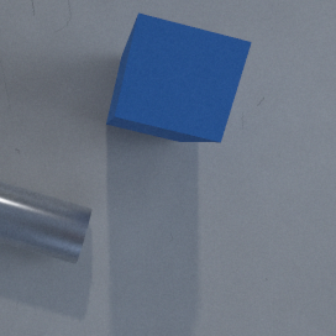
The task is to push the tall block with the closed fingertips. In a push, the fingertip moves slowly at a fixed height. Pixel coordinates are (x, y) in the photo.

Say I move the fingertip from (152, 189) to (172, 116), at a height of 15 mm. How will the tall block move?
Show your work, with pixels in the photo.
In the photo, it goes mostly up.
The center of mass is at (163, 92). Projected to the push's height, it's at (156, 96).
The push's line passes right of the center of mass.
Pushing up, right of the center of mass, turns it counterclockwise.
Answer: It slides, and turns counterclockwise by about 20° (seen from above).
